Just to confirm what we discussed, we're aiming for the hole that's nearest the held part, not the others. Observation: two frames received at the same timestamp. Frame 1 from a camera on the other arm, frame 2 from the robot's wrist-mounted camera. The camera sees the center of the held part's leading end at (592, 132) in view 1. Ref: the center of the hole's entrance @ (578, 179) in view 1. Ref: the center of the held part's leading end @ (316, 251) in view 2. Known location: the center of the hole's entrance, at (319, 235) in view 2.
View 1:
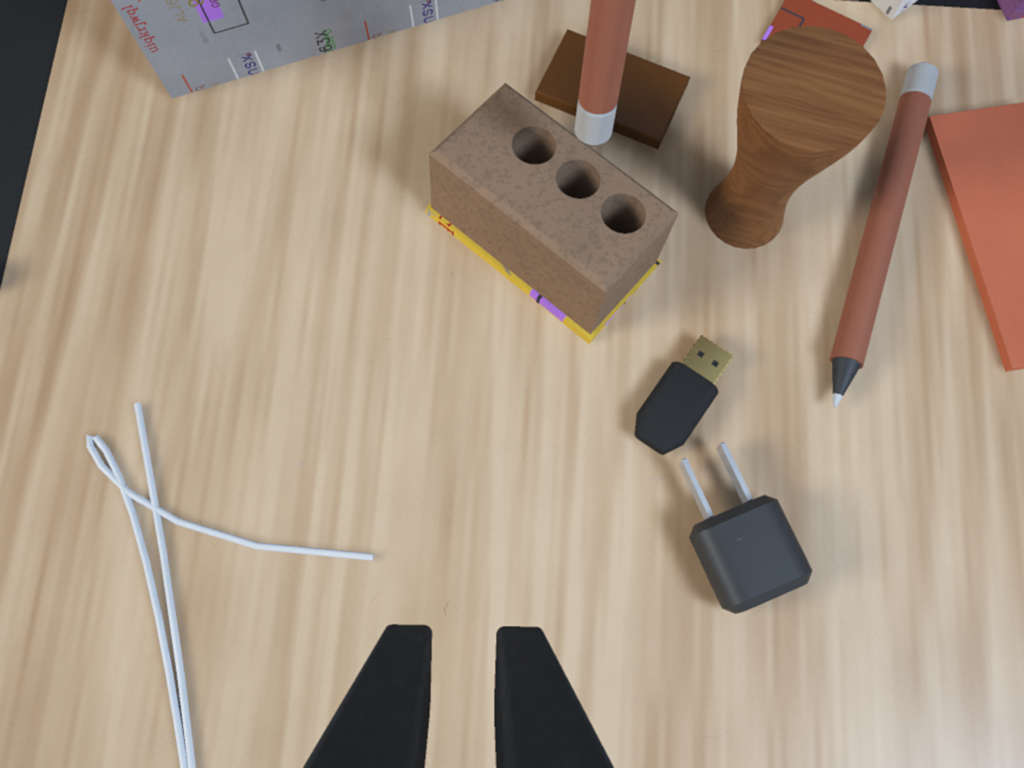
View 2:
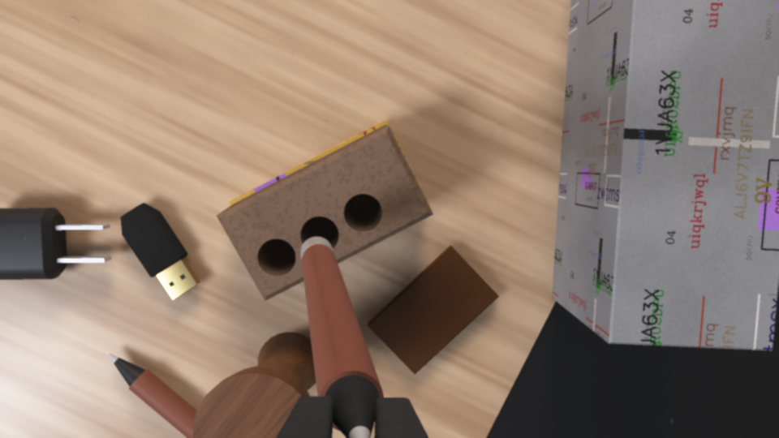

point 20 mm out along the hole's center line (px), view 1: (587, 139)
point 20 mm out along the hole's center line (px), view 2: (315, 246)
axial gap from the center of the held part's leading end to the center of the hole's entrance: 21.9 mm
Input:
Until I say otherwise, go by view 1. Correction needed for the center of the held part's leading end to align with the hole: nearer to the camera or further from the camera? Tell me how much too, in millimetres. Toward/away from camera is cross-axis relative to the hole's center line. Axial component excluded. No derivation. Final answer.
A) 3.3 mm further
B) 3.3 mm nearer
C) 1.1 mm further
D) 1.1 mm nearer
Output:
D
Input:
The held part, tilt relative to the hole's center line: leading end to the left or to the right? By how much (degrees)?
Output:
right, 3°
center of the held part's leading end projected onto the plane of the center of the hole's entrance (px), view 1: (581, 176)
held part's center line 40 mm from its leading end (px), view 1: (611, 15)
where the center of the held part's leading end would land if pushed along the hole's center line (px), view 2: (320, 239)
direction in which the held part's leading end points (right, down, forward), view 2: [-0.16, -0.16, 0.97]
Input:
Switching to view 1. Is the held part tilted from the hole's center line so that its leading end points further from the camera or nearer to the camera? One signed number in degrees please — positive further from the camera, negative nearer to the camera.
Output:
-6
